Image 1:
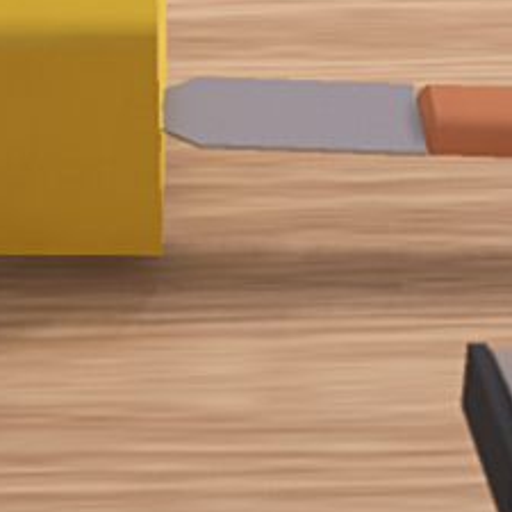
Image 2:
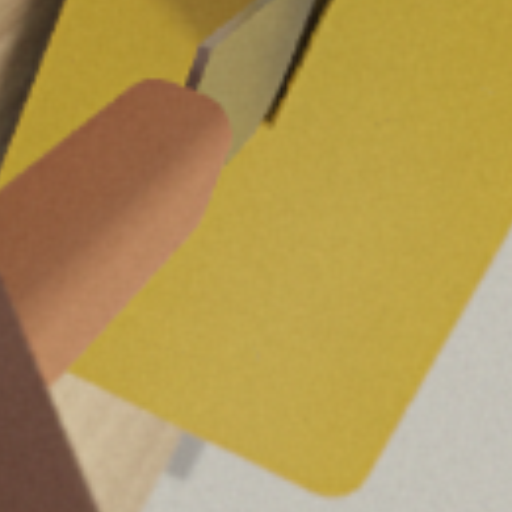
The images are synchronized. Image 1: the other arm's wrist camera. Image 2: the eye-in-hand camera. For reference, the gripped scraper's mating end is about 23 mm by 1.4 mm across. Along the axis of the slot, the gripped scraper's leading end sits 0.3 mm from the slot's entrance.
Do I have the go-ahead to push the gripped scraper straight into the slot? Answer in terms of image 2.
No. Turn the gripped scraper 4° clockwise, as seen from its back end. Then slide it straight in.
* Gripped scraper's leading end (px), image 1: (162, 109)
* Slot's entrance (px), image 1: (161, 109)
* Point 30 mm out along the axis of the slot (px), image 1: (298, 109)
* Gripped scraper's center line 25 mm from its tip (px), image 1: (276, 113)
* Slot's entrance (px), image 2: (299, 31)
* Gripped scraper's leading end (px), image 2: (298, 31)
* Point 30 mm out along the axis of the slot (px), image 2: (245, 97)
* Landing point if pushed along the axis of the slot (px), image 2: (299, 31)
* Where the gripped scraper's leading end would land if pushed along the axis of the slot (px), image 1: (161, 109)
